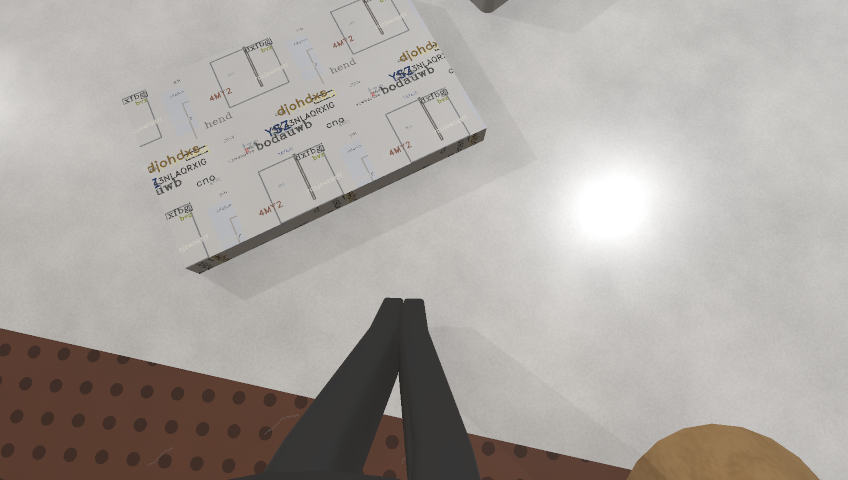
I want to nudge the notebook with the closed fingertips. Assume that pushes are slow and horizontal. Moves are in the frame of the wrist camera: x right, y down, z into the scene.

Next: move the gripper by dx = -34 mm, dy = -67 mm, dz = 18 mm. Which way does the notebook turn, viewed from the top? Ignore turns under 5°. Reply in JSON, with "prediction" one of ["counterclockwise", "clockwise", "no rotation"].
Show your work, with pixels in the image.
The push goes from [403, 321] to [324, 156].
In the image, it goes mostly up.
The center of mass is at [304, 117].
The push's line passes through the center of mass.
Pushing up, through the center of mass, slides it with almost no turn.
Answer: {"prediction": "no rotation"}
